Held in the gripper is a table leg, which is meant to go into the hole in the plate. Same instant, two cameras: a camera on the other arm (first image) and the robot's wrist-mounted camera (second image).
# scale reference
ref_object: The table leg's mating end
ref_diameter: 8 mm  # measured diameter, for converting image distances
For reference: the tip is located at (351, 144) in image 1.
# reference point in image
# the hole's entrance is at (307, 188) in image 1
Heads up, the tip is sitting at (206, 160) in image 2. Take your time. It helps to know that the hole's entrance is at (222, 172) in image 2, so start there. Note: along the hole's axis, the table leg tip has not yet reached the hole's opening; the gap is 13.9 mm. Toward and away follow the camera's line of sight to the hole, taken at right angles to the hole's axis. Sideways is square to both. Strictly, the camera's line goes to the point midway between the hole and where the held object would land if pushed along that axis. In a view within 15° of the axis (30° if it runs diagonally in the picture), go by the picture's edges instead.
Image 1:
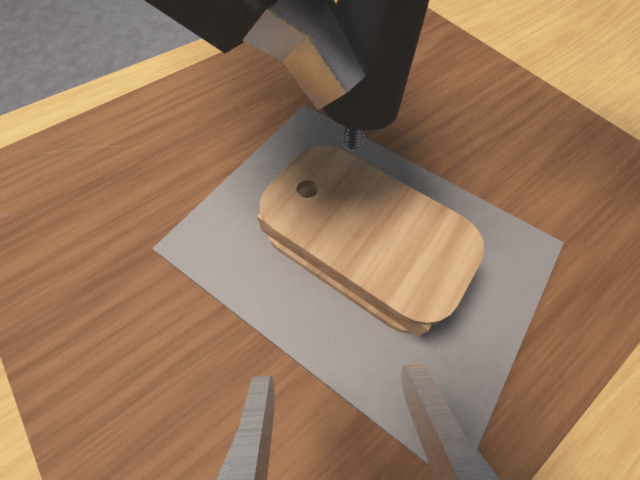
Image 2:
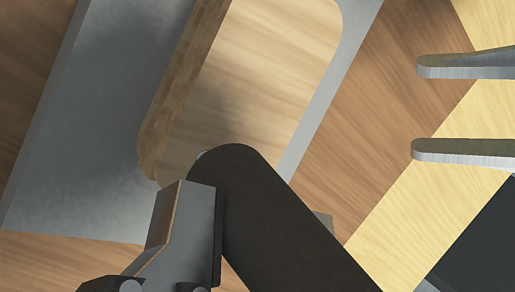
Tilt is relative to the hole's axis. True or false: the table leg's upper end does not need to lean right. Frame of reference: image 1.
true
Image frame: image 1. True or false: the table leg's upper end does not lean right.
false
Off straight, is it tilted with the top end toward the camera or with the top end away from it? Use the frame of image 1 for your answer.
Top away
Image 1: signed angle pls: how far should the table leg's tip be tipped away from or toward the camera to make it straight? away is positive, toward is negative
+5°
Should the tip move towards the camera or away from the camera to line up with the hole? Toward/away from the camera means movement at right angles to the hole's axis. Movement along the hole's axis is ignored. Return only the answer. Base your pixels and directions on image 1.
towards
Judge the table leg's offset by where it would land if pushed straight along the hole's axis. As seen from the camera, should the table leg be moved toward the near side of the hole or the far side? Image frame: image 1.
near
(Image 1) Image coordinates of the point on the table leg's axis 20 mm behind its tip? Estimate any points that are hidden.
(362, 95)
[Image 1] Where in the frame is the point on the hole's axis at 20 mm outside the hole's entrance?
(306, 154)
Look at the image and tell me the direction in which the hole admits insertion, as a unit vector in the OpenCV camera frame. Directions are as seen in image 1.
[-0.01, 0.42, 0.91]
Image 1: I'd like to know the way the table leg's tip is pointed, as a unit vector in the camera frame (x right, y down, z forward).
[-0.08, 0.50, 0.86]
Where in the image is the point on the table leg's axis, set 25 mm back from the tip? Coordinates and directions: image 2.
(238, 199)
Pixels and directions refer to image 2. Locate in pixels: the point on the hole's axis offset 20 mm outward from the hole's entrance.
(250, 200)
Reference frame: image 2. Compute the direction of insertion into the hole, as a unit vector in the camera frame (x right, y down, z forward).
[-0.52, -0.42, 0.75]
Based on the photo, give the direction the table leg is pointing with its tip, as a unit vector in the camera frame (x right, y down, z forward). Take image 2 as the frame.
[-0.43, -0.39, 0.81]
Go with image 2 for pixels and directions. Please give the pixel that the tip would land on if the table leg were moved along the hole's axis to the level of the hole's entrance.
(187, 141)
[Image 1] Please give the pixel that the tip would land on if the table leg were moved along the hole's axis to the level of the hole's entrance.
(348, 168)
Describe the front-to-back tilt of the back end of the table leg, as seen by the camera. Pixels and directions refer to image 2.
Leaning toward the camera
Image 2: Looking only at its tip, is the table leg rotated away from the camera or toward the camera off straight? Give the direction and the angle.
Away from the camera, 6°
